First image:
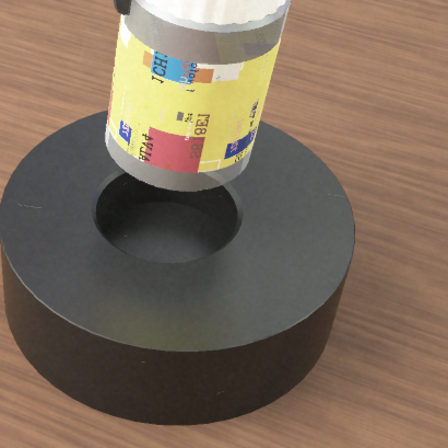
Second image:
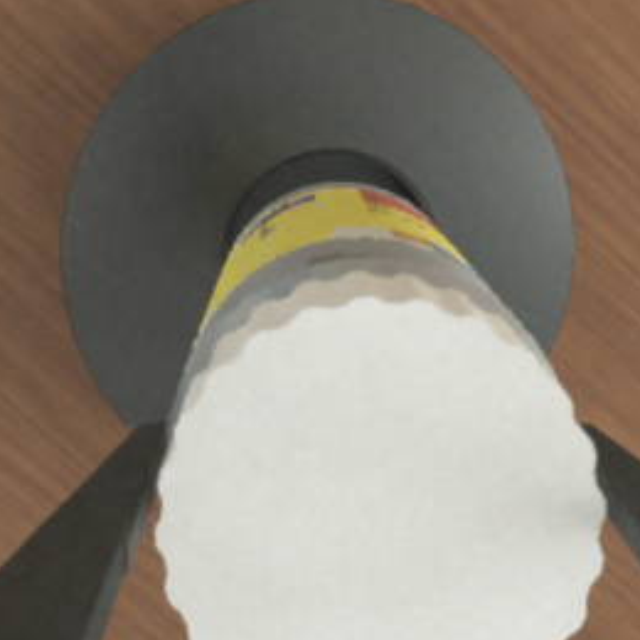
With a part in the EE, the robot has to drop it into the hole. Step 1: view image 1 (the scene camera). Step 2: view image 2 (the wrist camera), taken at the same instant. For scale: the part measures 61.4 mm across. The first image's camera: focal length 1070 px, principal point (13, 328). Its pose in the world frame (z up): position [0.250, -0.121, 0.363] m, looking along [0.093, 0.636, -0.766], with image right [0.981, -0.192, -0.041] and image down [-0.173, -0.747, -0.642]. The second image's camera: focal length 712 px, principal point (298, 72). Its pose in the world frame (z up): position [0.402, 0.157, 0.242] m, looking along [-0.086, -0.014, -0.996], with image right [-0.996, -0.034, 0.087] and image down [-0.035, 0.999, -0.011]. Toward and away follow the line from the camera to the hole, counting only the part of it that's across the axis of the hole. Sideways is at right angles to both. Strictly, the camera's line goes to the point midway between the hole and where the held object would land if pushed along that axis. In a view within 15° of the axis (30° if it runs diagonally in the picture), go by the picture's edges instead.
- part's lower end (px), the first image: (176, 146)
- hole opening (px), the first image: (166, 208)
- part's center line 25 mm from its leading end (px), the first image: (186, 97)
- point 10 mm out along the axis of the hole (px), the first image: (168, 192)
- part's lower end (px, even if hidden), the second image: (340, 300)
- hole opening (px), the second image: (332, 259)
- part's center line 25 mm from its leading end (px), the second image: (346, 337)
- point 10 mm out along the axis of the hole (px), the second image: (337, 268)
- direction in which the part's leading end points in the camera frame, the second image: [0.00, 0.00, 1.00]
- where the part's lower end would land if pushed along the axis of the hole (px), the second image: (323, 266)
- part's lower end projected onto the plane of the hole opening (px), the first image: (171, 204)
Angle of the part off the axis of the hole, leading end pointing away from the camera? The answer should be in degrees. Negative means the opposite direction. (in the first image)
-2
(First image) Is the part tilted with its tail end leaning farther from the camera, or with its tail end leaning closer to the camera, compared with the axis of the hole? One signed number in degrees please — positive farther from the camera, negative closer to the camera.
2
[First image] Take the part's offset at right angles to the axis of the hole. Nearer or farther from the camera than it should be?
farther
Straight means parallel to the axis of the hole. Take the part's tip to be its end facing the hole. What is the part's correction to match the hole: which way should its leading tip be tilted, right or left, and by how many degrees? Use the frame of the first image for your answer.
Right, 4 degrees
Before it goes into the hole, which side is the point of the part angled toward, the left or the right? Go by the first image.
It's angled toward the left.
